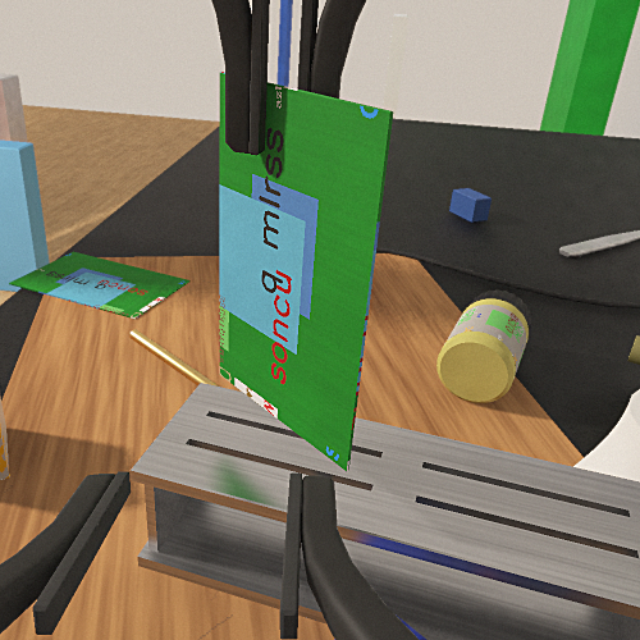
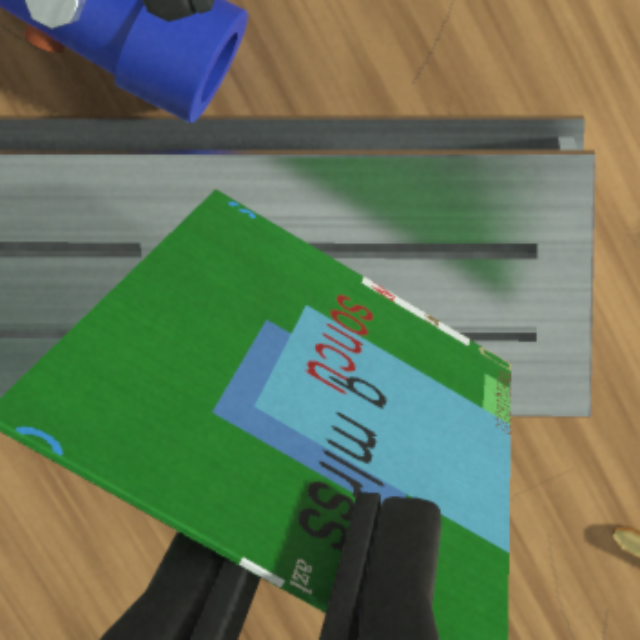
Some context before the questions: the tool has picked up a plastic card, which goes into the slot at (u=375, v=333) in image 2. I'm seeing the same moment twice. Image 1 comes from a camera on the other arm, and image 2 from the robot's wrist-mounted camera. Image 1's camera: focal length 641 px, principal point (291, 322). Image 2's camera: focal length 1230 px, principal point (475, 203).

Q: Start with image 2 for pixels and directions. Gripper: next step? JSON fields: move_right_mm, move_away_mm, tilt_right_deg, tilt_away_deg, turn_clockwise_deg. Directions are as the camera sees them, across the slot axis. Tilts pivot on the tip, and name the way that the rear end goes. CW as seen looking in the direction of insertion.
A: {"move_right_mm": 4.8, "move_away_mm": 14.0, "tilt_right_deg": 0, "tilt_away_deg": 0, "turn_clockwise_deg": -32}

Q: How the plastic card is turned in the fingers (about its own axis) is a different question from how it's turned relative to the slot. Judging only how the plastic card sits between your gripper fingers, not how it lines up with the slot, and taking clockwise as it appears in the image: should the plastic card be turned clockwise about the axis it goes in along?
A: No

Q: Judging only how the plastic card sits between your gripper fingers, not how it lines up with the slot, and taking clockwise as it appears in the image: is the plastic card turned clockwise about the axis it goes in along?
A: Yes

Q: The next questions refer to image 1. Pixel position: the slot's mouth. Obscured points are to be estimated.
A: (291, 433)

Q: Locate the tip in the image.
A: (277, 418)

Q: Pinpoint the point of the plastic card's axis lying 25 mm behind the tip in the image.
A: (282, 339)

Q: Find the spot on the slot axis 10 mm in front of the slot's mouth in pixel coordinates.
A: (293, 406)

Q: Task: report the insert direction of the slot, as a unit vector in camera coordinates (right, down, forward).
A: [-0.05, 0.88, 0.47]

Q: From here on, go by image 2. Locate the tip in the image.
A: (364, 279)

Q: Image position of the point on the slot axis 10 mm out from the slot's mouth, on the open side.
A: (369, 353)

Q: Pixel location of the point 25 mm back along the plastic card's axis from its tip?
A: (342, 333)

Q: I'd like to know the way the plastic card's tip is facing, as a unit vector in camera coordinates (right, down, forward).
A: [0.03, -0.24, 0.97]

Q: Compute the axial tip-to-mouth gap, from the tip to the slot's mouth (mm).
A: 16

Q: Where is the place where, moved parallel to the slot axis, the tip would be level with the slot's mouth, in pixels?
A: (375, 251)

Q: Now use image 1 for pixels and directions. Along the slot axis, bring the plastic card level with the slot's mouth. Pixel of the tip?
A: (275, 463)
